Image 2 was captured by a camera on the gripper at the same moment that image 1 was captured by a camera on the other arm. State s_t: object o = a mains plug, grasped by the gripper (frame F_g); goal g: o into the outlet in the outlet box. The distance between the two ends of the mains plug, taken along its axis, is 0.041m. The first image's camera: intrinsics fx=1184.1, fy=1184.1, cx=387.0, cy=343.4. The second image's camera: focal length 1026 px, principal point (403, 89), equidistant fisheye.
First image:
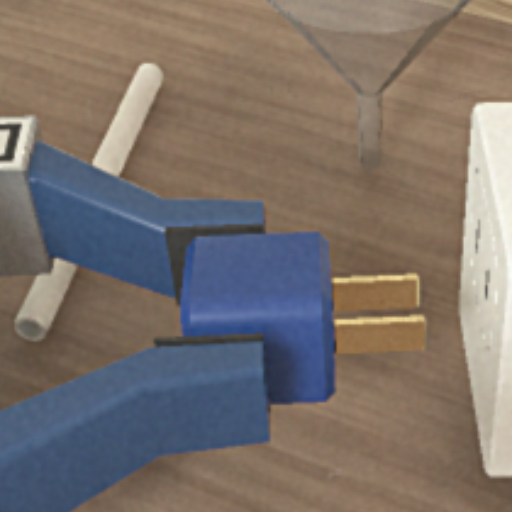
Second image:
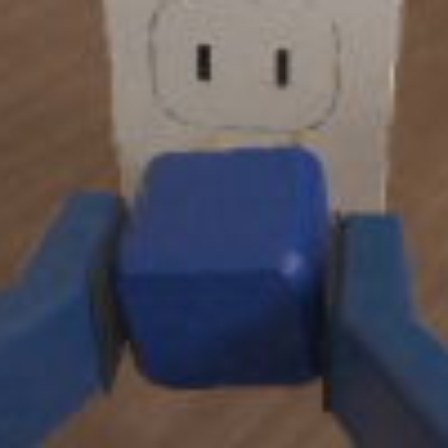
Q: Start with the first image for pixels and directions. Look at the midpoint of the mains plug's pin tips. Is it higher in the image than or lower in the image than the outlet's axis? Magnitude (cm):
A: 0.87 cm lower
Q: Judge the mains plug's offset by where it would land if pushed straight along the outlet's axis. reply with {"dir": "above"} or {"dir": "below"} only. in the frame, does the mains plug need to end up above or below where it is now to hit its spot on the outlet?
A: {"dir": "above"}
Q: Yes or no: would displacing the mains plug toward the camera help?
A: Yes
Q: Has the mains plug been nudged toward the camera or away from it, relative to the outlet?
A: Away from it
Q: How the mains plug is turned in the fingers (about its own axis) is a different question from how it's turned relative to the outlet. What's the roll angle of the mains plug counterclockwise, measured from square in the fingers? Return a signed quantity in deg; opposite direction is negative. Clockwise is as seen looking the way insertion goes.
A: 8
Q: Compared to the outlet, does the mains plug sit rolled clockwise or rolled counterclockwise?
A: Counterclockwise
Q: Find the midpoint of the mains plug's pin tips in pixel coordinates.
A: (422, 311)
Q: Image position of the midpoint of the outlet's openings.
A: (482, 259)
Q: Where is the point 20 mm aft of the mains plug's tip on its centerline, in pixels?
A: (309, 316)
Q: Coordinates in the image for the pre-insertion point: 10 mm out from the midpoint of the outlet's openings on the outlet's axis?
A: (425, 262)
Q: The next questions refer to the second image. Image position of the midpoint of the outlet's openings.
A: (243, 65)
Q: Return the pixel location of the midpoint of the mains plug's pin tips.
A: (256, 148)
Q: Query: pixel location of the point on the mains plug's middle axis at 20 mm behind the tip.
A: (238, 228)
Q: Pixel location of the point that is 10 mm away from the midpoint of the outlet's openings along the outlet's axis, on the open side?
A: (233, 97)
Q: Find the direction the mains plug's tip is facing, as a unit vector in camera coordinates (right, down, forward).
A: [0.01, -0.50, 0.87]
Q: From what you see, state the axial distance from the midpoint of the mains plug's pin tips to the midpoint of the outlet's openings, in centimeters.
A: 1.07
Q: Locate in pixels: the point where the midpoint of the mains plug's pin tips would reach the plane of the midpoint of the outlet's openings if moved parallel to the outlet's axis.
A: (265, 112)
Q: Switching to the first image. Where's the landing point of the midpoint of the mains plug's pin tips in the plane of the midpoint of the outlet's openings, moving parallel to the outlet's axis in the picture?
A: (481, 308)
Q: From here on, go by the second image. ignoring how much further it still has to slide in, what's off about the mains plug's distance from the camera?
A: it's too far
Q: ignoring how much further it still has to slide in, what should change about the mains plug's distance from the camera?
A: make it closer
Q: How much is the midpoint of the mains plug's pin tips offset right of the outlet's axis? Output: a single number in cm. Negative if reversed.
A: 0.54
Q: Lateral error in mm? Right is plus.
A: 5.4 mm
